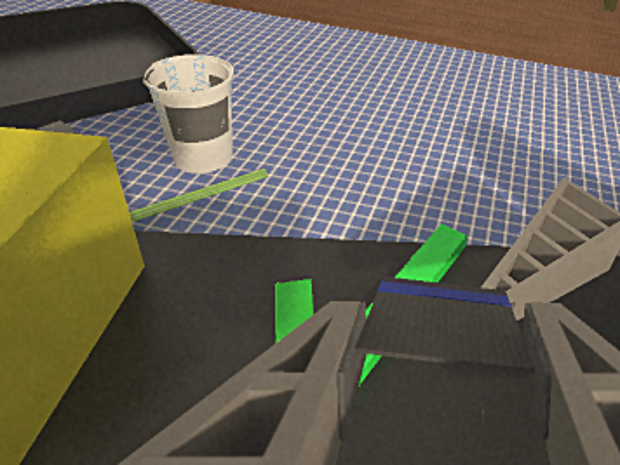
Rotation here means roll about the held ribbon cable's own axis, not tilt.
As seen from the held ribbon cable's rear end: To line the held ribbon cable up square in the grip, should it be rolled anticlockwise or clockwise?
Anticlockwise
